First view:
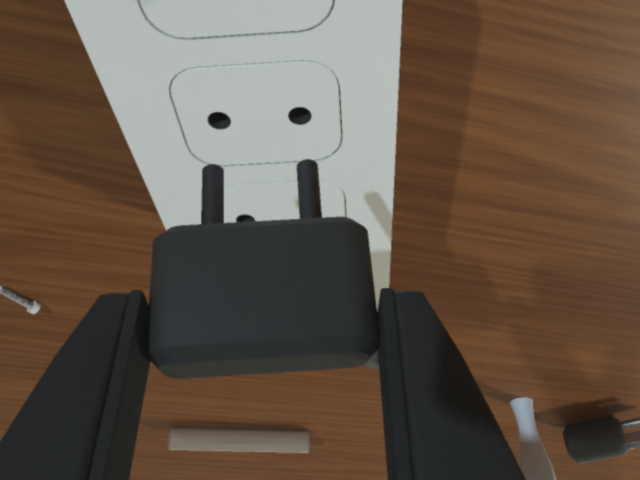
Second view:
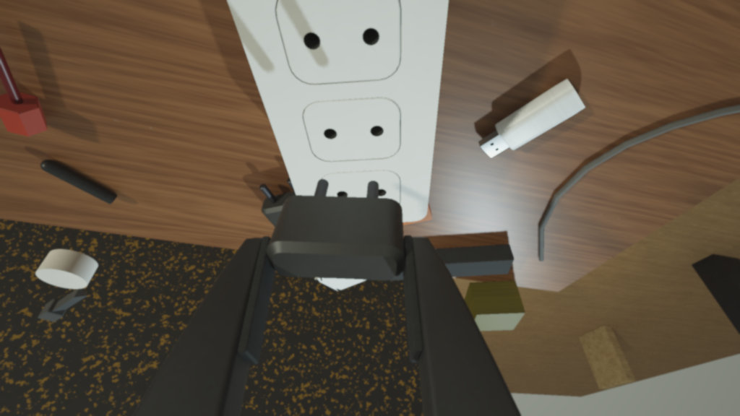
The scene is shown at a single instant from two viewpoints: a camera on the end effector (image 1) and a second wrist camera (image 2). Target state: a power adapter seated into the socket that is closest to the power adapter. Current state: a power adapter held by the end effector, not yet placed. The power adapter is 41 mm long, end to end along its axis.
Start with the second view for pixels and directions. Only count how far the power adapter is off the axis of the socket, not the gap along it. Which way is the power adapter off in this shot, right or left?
It's off to the left.

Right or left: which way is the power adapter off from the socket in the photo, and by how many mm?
Left, 1.3 mm

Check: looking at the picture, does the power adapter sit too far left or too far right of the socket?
Too far left

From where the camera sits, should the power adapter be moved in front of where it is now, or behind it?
in front

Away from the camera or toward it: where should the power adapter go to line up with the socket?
Toward it

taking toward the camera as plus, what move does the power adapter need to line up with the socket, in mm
+6.9 mm

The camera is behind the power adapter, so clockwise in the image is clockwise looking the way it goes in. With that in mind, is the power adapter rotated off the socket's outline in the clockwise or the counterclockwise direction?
It's rotated off in the clockwise direction.

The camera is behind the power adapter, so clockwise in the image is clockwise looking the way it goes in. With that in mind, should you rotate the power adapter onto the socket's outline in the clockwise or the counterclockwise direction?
Rotate it in the counterclockwise direction.

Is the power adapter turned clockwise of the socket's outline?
Yes.

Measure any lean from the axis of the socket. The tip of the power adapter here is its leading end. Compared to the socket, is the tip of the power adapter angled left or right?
Right.

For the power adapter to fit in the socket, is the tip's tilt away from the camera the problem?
Yes

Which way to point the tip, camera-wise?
Toward the camera.
